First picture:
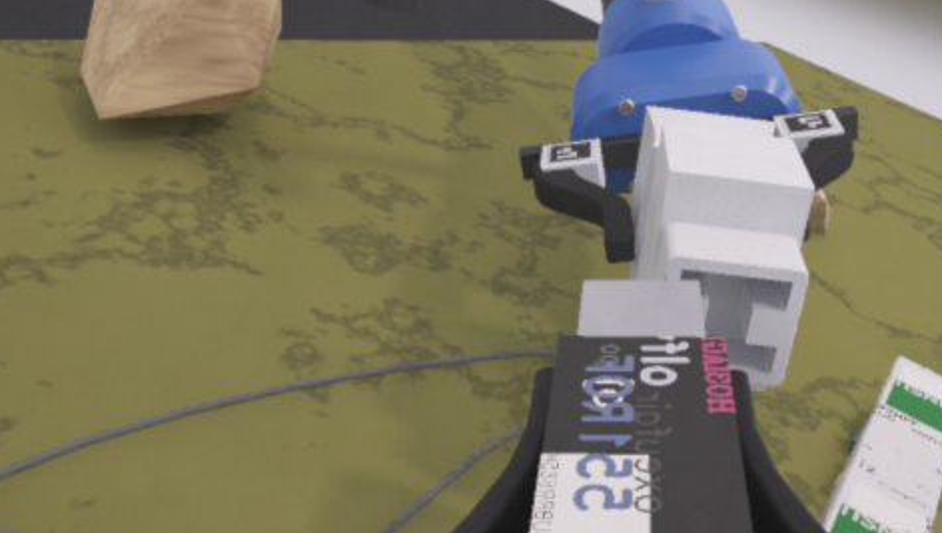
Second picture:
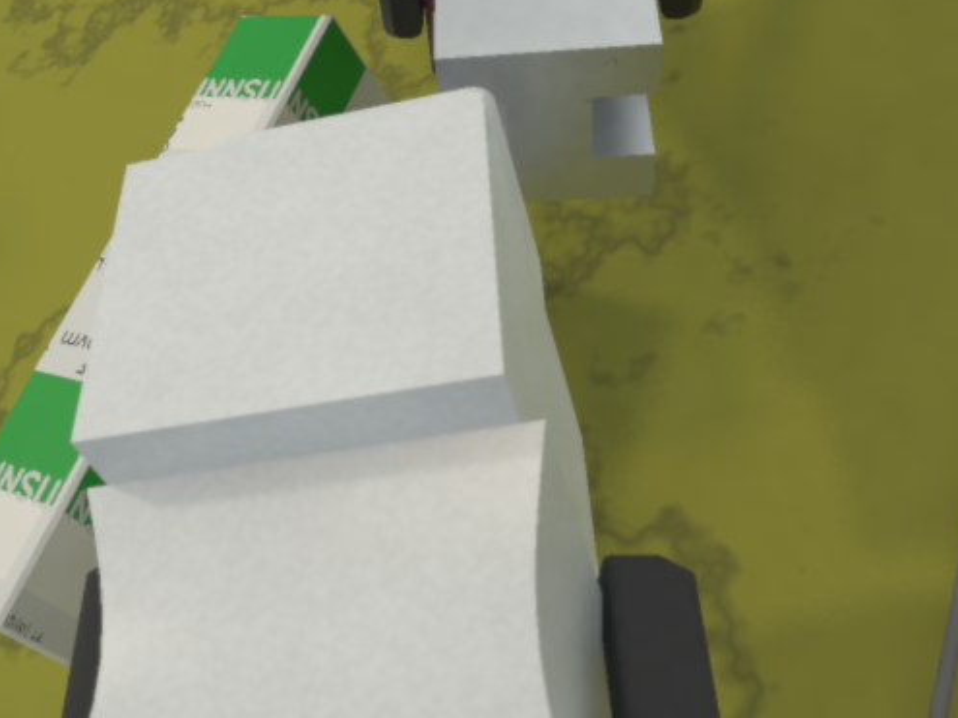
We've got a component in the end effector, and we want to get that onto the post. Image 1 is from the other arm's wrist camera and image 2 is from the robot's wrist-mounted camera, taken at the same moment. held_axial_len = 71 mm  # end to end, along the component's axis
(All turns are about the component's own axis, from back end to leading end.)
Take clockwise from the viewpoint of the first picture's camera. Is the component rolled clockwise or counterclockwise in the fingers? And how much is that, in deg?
Clockwise, 15°

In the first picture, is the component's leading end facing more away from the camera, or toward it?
Toward

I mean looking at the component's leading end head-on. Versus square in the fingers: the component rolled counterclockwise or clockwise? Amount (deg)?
Clockwise, 15°

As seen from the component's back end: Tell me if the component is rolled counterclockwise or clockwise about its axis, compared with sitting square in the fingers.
Counterclockwise

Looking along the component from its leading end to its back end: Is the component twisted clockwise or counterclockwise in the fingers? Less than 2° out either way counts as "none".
Clockwise
